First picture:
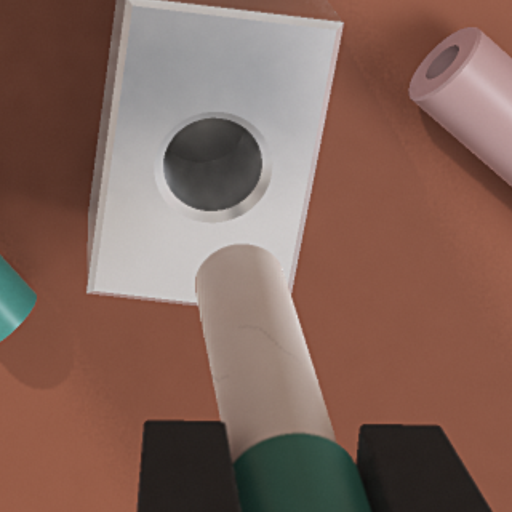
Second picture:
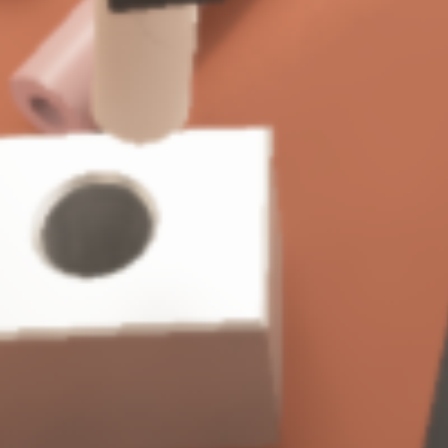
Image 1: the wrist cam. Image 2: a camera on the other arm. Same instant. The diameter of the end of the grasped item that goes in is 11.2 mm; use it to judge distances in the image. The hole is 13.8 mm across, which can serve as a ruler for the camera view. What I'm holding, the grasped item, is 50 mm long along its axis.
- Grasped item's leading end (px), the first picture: (238, 278)
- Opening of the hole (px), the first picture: (213, 168)
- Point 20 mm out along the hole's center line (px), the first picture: (226, 222)
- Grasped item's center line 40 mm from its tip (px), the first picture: (293, 496)
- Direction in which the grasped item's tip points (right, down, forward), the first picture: [-0.02, -0.47, 0.88]
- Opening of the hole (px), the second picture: (95, 224)
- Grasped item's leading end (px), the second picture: (140, 113)
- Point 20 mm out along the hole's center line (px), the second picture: (73, 130)
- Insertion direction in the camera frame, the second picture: [-0.03, 0.68, 0.73]
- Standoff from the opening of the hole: 19 mm
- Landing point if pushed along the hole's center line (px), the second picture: (157, 202)
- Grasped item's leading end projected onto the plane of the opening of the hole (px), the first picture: (224, 220)

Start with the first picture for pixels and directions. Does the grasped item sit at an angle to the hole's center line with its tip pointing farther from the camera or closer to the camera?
Closer

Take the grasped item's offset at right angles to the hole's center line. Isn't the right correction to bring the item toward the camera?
Yes

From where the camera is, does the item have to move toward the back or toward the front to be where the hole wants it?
front

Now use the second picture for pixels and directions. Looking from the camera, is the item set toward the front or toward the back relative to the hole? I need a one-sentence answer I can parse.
It is set toward the back.

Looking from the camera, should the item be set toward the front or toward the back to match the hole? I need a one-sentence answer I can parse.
It should be set toward the front.
